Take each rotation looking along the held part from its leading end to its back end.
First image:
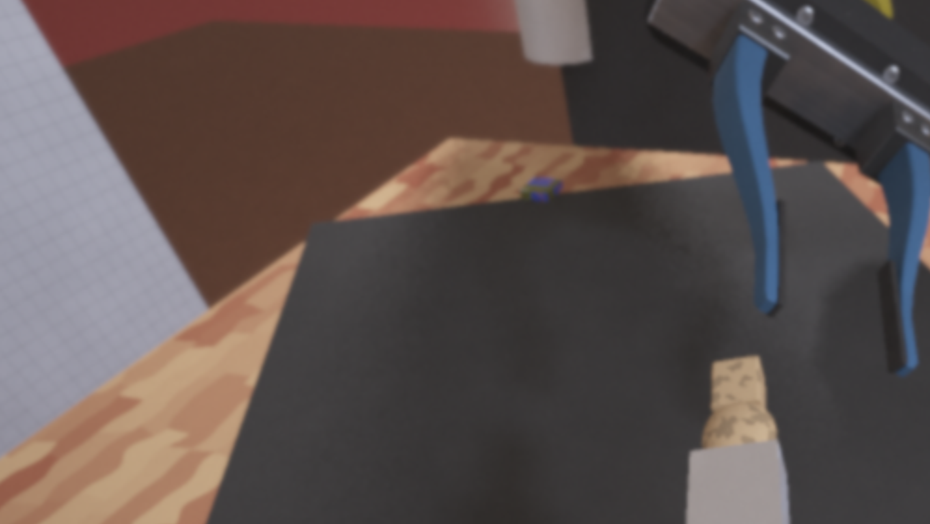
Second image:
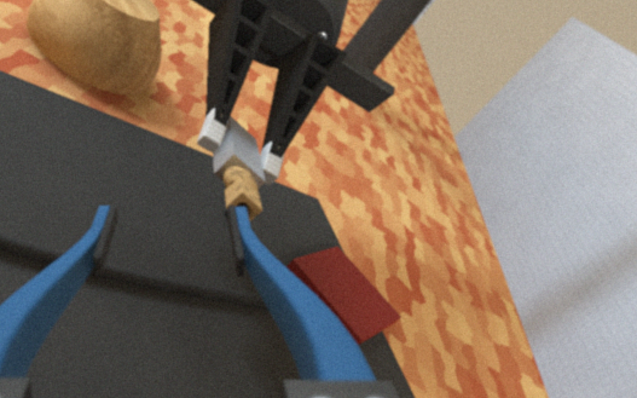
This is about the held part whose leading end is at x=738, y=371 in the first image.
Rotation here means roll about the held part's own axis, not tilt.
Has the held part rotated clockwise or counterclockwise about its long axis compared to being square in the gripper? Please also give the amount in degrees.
Clockwise, 11.5 degrees

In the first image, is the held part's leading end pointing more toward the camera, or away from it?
Away
